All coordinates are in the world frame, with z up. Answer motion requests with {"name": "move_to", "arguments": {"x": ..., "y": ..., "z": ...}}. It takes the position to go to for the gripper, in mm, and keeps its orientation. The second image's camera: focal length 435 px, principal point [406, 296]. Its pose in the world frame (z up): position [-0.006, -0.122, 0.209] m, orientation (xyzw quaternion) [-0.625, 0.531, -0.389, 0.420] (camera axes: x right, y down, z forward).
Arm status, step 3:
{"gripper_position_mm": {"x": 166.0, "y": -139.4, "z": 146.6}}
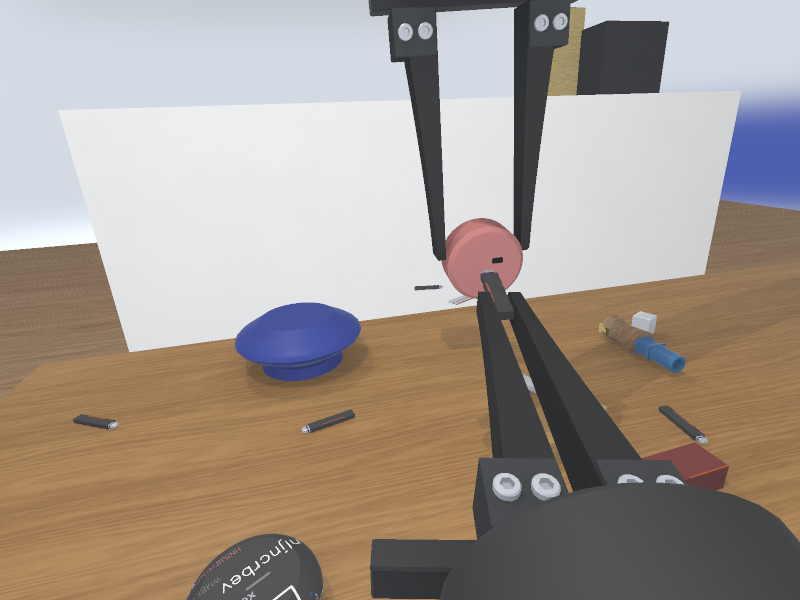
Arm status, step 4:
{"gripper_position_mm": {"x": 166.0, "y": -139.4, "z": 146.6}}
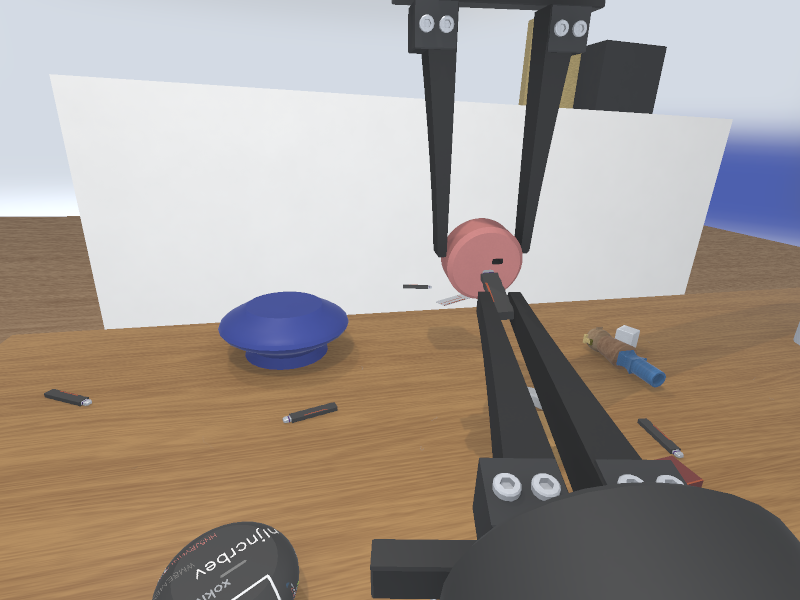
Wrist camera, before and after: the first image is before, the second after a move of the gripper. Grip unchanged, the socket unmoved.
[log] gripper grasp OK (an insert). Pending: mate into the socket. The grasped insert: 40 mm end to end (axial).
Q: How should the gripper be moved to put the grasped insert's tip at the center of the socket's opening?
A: {"name": "move_to", "arguments": {"x": 178.4, "y": -144.6, "z": 148.5}}

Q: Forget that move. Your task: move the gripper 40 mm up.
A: {"name": "move_to", "arguments": {"x": 166.0, "y": -139.4, "z": 186.6}}
